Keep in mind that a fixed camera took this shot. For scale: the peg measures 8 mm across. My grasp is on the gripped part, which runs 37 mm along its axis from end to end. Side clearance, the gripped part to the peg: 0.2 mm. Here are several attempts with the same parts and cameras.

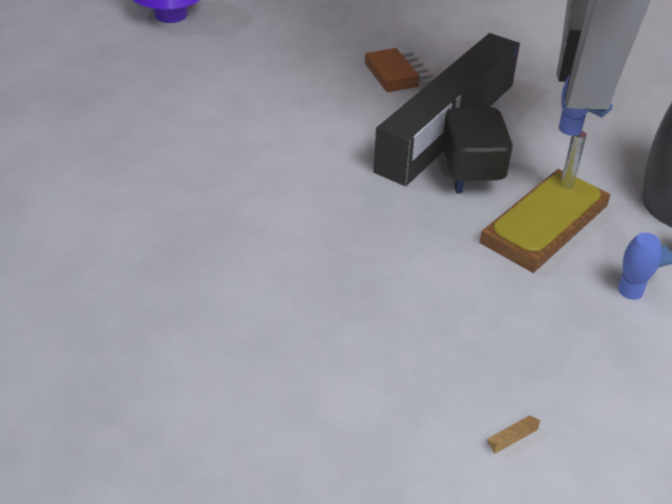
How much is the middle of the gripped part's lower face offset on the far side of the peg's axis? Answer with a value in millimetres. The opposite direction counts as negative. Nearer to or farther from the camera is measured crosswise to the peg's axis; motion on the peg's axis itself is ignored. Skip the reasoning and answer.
2
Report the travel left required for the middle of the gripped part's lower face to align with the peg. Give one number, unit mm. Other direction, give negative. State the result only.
-6
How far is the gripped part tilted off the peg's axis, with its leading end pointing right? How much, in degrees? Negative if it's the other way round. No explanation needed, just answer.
0

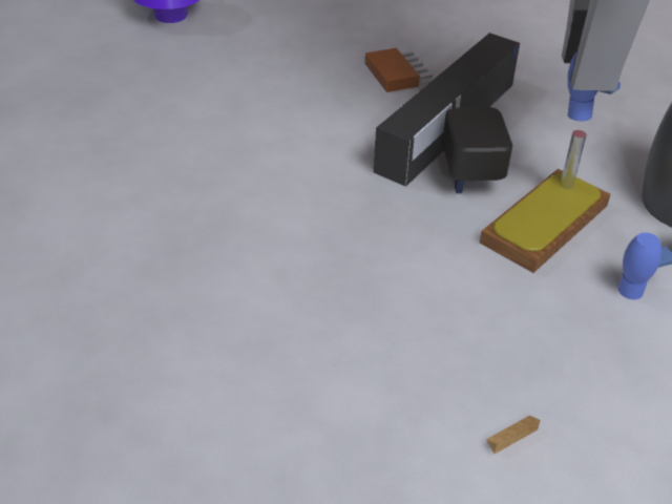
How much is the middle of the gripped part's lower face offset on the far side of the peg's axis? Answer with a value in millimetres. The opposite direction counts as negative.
-1
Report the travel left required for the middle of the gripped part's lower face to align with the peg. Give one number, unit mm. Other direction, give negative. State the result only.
-2
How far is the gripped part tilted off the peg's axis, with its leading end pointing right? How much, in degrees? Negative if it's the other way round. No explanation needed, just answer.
6

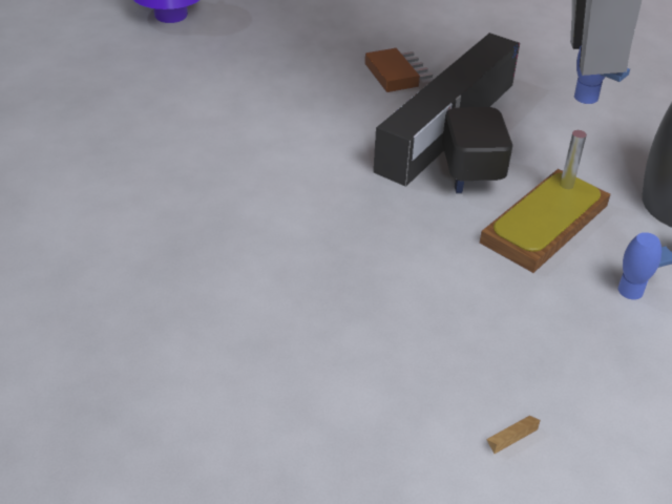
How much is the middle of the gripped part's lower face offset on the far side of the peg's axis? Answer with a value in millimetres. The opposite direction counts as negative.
3
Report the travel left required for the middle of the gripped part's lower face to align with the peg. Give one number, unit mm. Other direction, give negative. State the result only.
-1
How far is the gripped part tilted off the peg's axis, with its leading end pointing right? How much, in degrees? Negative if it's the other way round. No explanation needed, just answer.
1

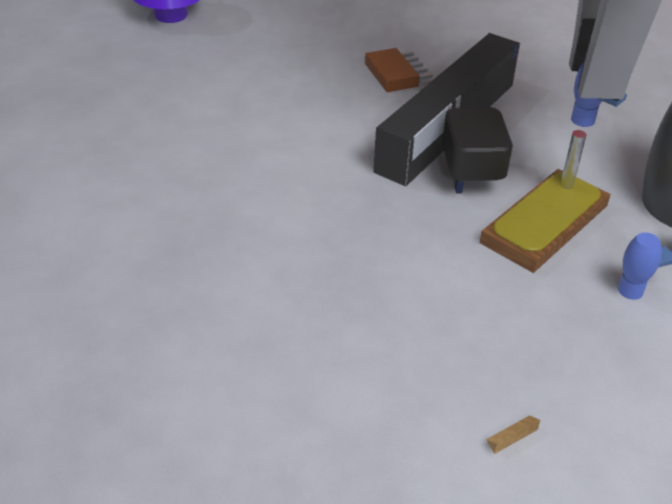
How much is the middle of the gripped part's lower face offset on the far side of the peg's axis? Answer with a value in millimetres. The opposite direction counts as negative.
0
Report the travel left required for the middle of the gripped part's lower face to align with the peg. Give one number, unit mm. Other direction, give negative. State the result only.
0
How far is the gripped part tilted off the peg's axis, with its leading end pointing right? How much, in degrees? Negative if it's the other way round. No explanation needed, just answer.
0

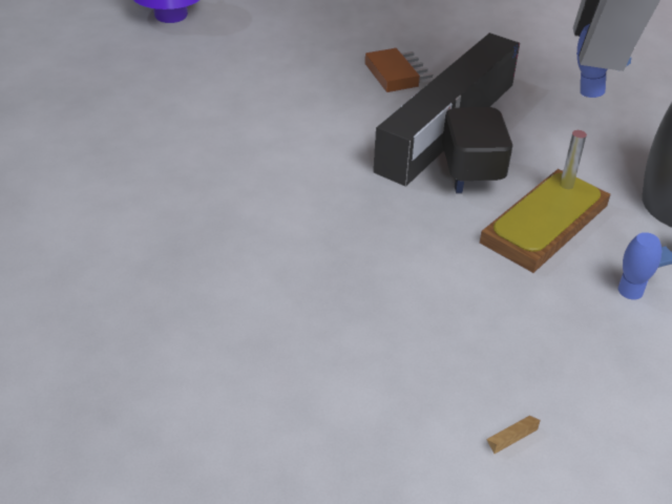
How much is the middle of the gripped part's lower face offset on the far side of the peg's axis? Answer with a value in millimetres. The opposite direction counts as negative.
-1
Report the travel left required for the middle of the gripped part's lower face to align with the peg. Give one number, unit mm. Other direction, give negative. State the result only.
1
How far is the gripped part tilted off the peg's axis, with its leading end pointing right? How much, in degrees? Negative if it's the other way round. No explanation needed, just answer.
10
